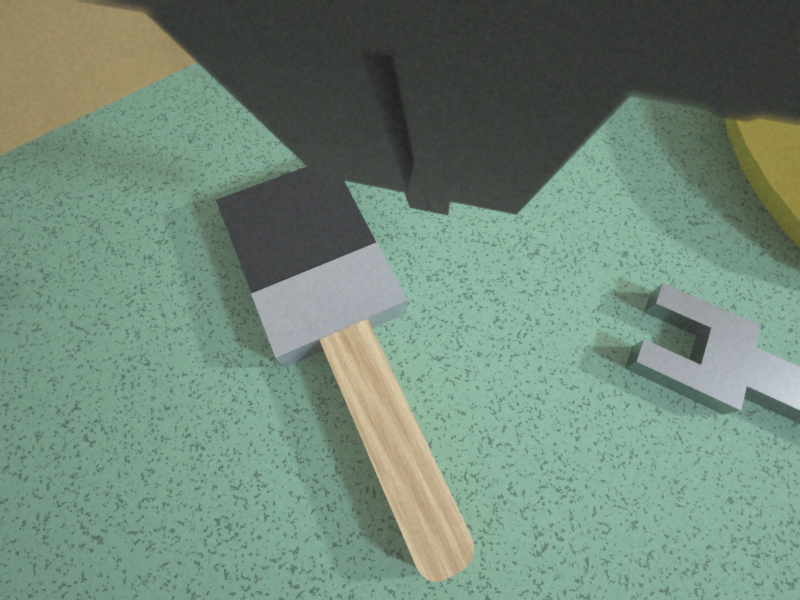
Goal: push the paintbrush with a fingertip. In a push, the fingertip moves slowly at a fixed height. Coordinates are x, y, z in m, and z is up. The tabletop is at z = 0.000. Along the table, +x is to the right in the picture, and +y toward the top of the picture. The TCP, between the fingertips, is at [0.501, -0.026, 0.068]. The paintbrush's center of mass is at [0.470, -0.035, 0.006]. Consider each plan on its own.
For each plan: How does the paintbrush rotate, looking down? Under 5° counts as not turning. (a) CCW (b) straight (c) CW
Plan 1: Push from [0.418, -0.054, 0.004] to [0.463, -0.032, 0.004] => c
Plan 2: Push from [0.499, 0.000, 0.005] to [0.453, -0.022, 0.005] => a
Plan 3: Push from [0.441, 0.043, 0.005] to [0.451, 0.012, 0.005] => b
